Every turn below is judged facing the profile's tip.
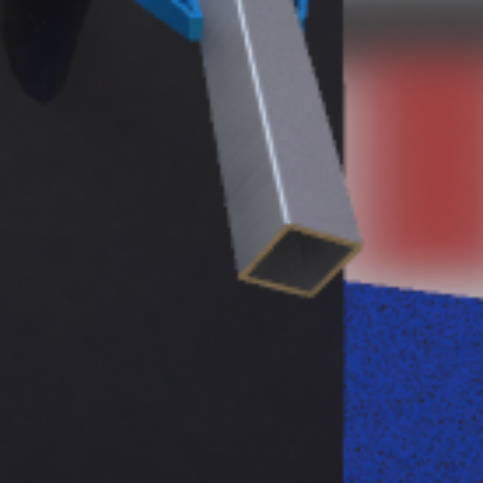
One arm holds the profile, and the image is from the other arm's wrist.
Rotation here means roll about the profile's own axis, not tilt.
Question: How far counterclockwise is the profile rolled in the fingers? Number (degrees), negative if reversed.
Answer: -25
